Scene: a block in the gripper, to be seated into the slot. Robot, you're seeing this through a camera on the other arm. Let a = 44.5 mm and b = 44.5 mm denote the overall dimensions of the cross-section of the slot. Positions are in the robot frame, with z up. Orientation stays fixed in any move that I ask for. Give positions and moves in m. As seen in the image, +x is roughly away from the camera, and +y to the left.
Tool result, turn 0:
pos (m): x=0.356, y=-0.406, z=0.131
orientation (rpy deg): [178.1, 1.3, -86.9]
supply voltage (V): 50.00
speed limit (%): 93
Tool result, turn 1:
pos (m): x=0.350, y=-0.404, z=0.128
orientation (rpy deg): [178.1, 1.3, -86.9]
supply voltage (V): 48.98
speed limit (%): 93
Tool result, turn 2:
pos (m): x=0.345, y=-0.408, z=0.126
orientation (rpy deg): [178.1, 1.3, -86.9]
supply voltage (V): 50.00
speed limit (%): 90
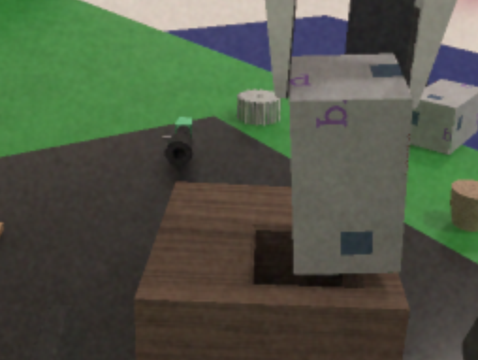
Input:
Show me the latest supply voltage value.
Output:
50.00 V
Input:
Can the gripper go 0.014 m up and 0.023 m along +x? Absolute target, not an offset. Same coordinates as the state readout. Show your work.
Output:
Now at x=0.345, y=-0.408, z=0.126
Move by x=0.023, y=0.000, z=0.014
x: 0.345 + 0.023 = 0.368
y: -0.408 + 0.000 = -0.408
z: 0.126 + 0.014 = 0.140
Answer: x=0.368, y=-0.408, z=0.140
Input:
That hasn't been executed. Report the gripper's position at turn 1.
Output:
x=0.350, y=-0.404, z=0.128
